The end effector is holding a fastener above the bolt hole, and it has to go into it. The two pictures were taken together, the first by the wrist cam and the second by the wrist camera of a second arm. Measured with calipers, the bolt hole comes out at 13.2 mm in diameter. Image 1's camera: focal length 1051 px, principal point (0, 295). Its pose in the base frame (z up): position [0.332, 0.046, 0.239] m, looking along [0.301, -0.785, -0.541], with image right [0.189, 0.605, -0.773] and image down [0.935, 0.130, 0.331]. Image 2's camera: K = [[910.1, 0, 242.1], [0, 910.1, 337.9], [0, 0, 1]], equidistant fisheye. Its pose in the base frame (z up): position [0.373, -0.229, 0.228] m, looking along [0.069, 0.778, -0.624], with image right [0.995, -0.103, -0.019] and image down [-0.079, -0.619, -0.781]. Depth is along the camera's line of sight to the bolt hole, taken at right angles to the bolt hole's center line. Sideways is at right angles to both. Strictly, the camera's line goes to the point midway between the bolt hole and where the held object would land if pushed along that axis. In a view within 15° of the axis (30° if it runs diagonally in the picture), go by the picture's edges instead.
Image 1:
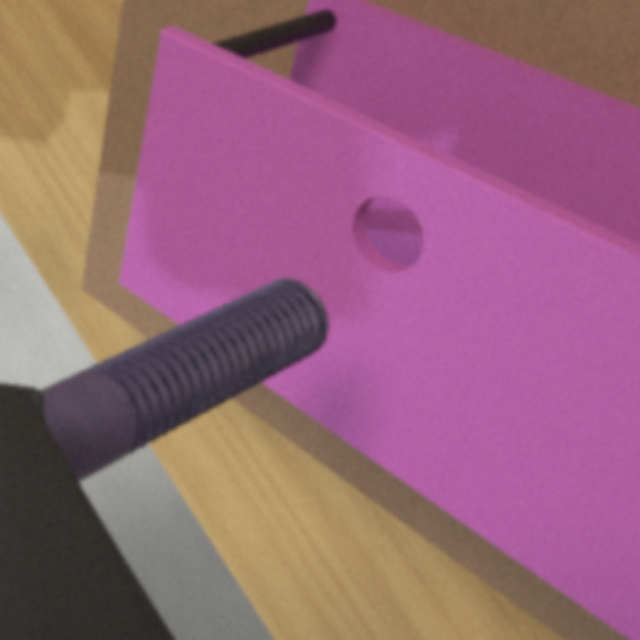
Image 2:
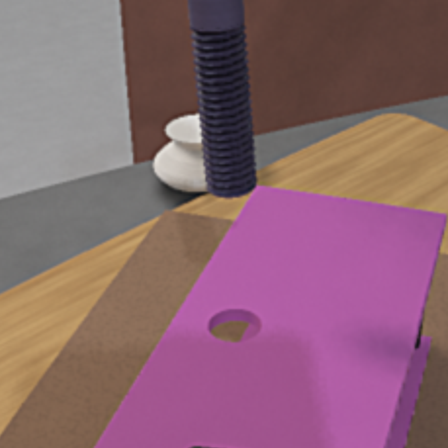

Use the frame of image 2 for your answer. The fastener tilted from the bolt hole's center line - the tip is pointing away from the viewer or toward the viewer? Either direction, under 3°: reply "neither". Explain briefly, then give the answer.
If it were straight, the fastener would be seen about 61° from end-on
It's seen about 63° from end-on
Its back end leans 63 - 61 = 2° away from the viewer, so its tip points toward the viewer
Final answer: neither
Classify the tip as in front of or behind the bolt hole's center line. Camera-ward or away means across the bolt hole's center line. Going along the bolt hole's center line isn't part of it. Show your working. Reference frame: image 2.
Image 2: tip at (231, 187), bolt hole at (234, 325)
Image 1: tip at (295, 316), bolt hole at (387, 234)
Let g be the gap along the axis, d the offset away from image 2's camera, and s the offset to the right in image 2
s ≈ 0.3 mm
In image 2 it looks 31.7 mm out along the axis: 0.79 g + 0.61 d = 31.7
In image 1 it looks 16.3 mm out along the axis: 0.61 g - 0.66 d + 0.44 s = 16.3
Solving: g = 34.5 mm, d = 7.3 mm
Final answer: Behind
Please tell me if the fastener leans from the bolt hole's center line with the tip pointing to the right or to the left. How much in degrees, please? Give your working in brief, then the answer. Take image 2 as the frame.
Tip at (231, 187)
30 mm back along its center line: (221, 64)
If it were straight, that would be at (228, 65)
The difference has a component of 7.2 px to the left
At about 4.68 px/mm, that's 7.2 / 4.68 = 1.5 mm
Its back end leans asin(1.5 / 30) = 3° that way, so its tip points to the right
Final answer: 3° right
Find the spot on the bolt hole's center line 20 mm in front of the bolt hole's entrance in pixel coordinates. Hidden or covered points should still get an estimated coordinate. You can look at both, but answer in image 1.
(313, 273)
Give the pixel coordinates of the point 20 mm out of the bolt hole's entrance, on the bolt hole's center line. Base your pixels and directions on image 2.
(232, 256)
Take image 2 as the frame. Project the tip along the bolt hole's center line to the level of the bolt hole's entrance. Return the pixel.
(235, 307)
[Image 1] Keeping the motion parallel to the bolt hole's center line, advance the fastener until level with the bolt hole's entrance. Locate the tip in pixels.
(428, 243)
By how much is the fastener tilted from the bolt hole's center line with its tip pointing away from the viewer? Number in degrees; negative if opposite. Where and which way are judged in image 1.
3
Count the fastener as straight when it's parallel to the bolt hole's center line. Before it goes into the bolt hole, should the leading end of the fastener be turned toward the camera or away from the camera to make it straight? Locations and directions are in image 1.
toward
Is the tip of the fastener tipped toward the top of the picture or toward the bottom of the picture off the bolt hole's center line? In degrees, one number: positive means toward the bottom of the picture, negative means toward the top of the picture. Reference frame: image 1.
1
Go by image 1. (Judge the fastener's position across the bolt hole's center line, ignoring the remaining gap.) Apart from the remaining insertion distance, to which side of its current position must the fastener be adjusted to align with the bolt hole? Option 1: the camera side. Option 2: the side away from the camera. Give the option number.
2
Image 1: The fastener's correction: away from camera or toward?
Away from the camera.
